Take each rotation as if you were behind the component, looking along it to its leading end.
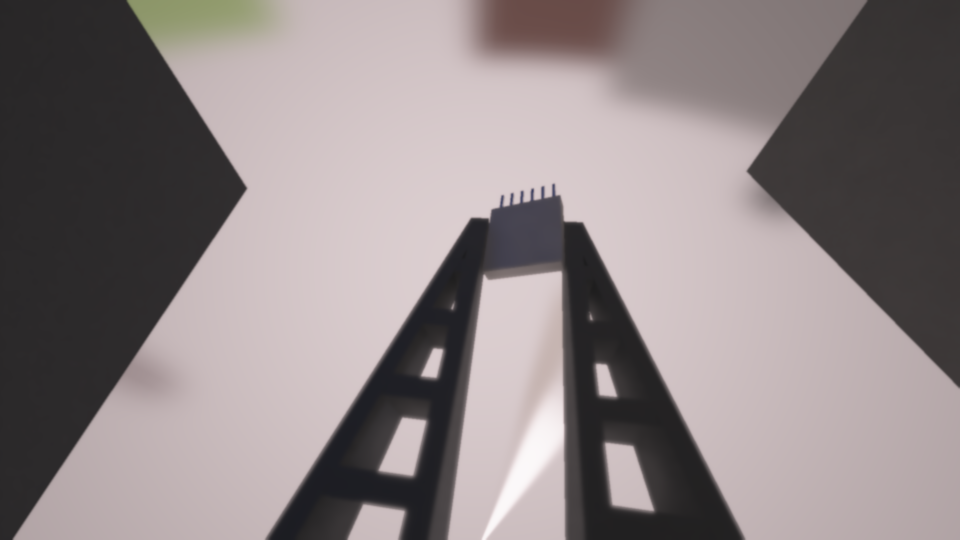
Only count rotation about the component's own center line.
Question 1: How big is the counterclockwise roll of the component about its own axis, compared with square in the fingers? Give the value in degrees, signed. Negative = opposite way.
18
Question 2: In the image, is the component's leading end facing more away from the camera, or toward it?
Away
